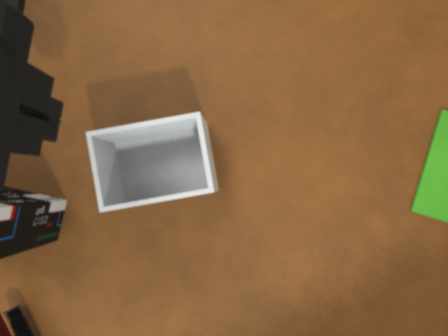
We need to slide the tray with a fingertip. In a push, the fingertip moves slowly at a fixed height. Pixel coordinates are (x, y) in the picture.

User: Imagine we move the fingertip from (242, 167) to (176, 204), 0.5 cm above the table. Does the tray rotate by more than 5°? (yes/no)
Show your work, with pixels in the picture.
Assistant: In the picture, it goes mostly left.
The center of mass is at (159, 163). Projected to the push's height, it's at (163, 164).
The push's line passes below the center of mass.
Pushing left, below the center of mass, turns it clockwise.
Answer: yes
